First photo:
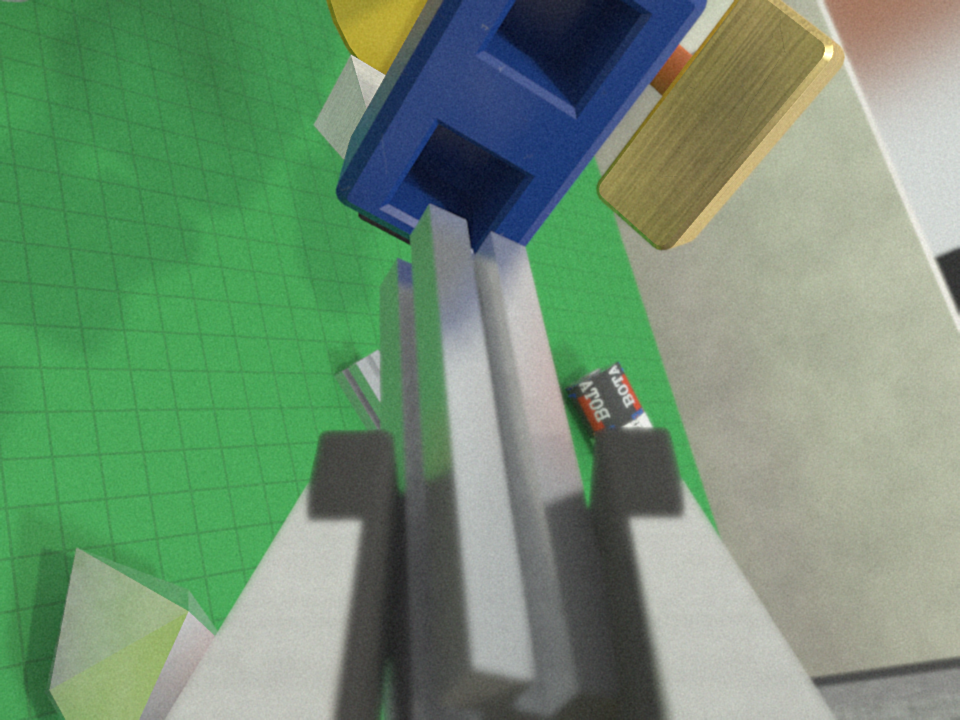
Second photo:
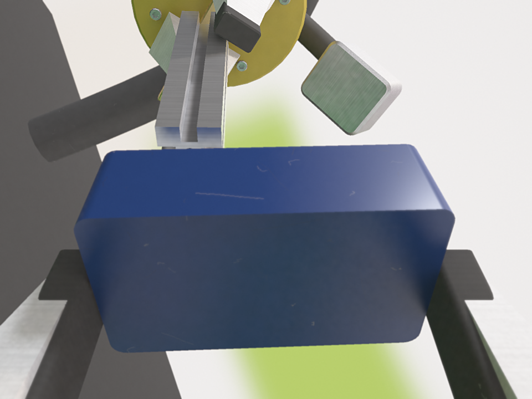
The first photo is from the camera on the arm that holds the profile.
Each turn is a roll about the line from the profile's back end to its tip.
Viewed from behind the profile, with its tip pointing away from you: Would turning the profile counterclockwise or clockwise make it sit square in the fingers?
counterclockwise
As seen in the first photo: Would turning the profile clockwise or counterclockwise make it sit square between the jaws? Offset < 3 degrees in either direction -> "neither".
counterclockwise
